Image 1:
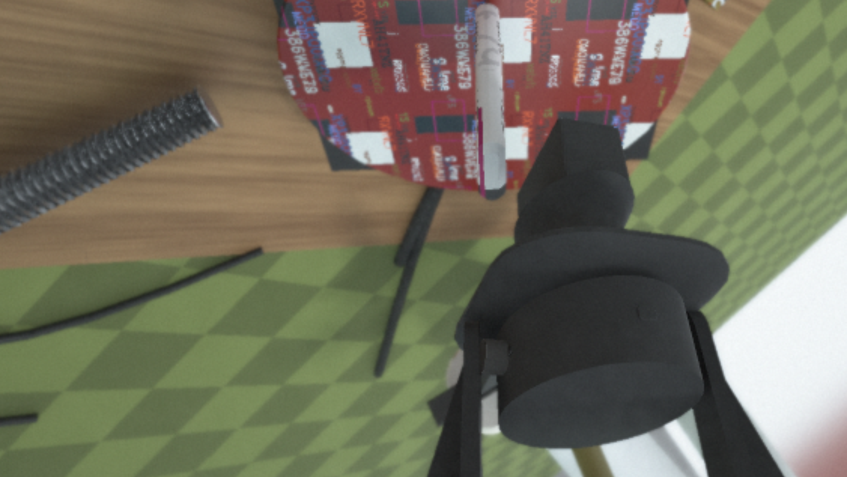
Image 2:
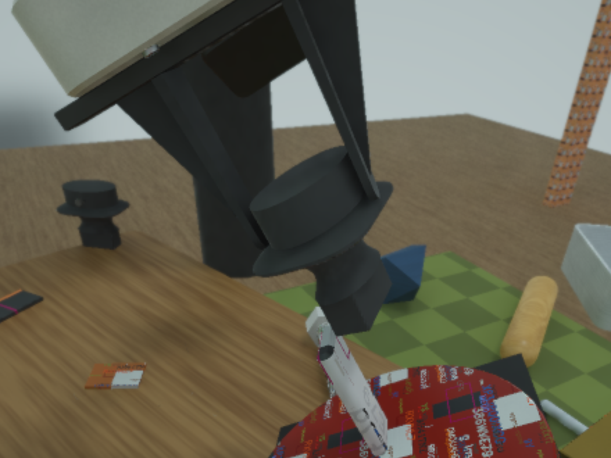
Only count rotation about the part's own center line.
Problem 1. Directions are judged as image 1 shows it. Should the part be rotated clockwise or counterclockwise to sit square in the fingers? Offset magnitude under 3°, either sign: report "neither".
Counterclockwise
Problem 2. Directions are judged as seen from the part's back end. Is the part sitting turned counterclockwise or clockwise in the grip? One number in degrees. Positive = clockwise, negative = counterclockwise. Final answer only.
17
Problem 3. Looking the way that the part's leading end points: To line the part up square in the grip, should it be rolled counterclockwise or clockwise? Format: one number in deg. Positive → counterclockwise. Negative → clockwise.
17
